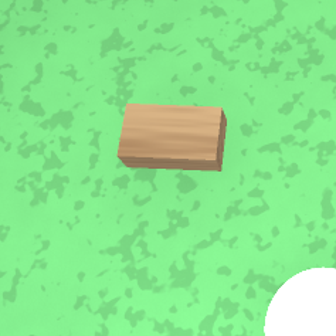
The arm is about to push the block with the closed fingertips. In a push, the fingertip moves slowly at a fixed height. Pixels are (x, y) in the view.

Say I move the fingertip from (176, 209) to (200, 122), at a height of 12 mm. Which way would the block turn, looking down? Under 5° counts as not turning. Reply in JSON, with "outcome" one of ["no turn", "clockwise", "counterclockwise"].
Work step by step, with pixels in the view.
In the view, it goes mostly up.
The center of mass is at (174, 137).
The push's line passes right of the center of mass.
Pushing up, right of the center of mass, turns it counterclockwise.
Answer: {"outcome": "counterclockwise"}
